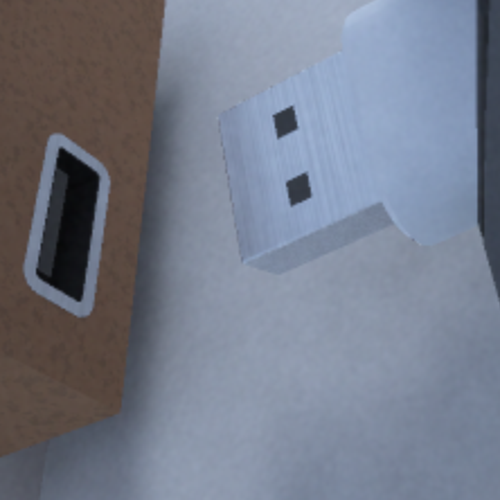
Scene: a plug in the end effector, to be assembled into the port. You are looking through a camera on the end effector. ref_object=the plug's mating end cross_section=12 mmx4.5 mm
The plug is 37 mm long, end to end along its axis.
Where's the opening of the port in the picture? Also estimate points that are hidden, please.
[69, 222]

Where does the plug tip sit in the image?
[246, 194]

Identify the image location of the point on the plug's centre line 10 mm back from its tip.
[360, 139]

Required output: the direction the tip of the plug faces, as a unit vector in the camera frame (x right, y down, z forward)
[-0.85, 0.42, 0.32]

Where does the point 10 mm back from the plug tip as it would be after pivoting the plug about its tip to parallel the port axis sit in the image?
[363, 144]

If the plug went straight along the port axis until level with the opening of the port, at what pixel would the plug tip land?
[79, 265]

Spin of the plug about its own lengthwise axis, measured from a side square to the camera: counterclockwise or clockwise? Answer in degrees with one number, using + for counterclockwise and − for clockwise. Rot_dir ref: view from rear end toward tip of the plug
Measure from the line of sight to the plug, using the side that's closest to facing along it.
-28.9

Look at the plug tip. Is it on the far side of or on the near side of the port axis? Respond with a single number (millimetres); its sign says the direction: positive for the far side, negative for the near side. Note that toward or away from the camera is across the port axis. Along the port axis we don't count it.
-1

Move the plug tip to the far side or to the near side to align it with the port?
far side

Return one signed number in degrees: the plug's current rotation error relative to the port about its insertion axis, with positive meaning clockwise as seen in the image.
-15.3

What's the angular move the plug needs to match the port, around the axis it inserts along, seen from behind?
15.3 degrees clockwise

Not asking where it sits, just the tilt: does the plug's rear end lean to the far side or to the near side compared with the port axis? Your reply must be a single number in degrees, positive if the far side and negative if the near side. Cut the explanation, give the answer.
-1.0

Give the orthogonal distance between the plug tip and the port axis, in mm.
4
